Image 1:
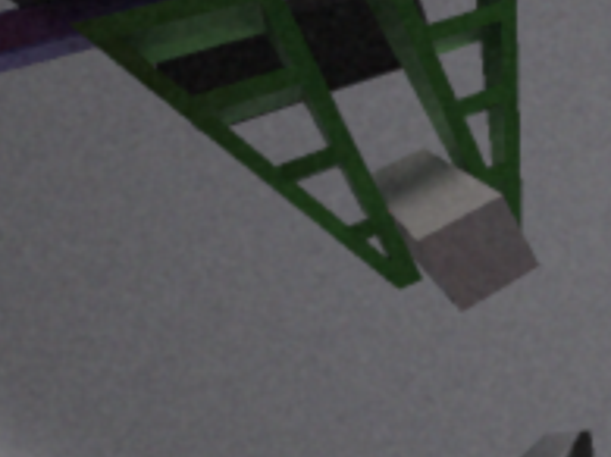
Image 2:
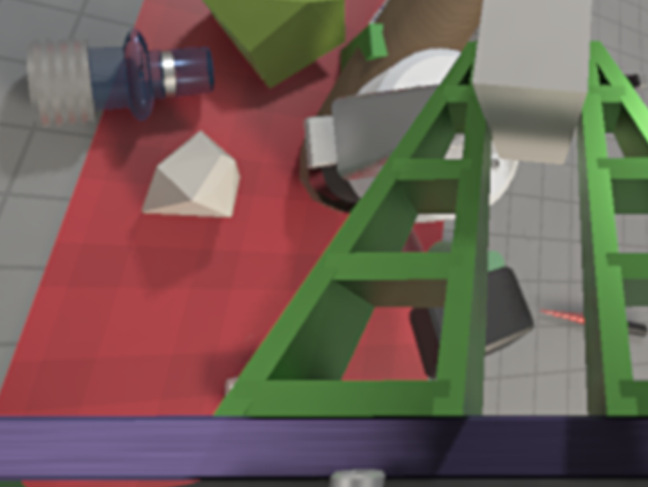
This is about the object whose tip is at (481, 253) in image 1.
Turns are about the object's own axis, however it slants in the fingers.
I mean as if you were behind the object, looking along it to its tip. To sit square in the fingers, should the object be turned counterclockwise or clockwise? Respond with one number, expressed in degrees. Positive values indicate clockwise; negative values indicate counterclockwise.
-5
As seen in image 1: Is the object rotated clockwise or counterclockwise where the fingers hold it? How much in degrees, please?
counterclockwise, 5 deg
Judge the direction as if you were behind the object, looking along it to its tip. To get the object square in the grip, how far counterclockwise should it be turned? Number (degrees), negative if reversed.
5
